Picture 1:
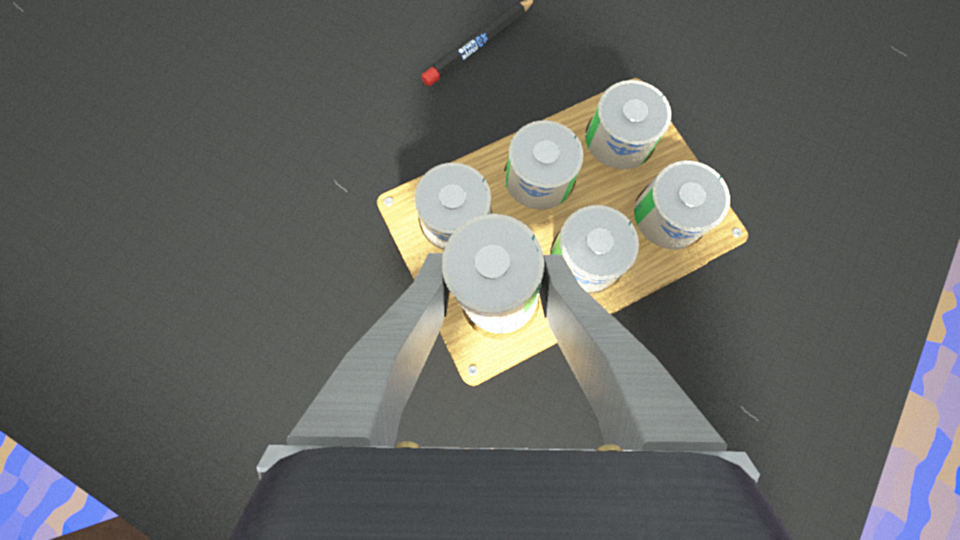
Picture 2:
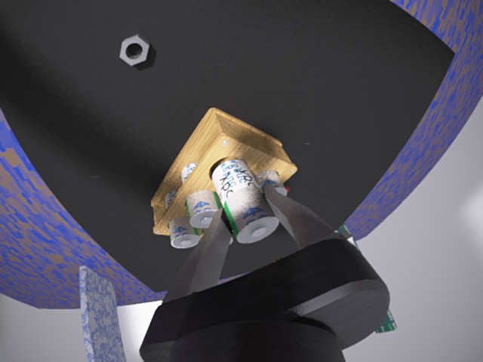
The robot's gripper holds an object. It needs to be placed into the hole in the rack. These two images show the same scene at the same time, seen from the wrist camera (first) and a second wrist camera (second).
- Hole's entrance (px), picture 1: (500, 300)
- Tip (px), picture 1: (500, 295)
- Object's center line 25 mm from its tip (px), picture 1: (497, 284)
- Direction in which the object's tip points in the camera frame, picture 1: [0.08, 0.23, 0.97]
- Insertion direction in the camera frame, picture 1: [0.00, 0.25, 0.97]
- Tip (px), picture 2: (230, 174)
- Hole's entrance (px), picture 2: (228, 170)
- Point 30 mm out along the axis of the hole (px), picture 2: (238, 197)
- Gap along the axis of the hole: 3 mm
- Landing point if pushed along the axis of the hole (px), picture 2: (229, 171)
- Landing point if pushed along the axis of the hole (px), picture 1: (499, 297)

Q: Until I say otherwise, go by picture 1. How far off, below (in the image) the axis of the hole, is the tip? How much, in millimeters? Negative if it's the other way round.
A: -2

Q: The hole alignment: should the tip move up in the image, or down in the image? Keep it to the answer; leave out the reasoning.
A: Down

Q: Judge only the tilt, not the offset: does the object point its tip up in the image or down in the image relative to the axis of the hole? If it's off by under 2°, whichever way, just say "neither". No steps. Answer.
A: neither

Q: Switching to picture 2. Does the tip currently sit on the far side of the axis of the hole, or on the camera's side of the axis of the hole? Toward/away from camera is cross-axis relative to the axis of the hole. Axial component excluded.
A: Far side

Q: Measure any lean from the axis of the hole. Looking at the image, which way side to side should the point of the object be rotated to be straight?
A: Right

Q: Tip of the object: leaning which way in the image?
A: Left
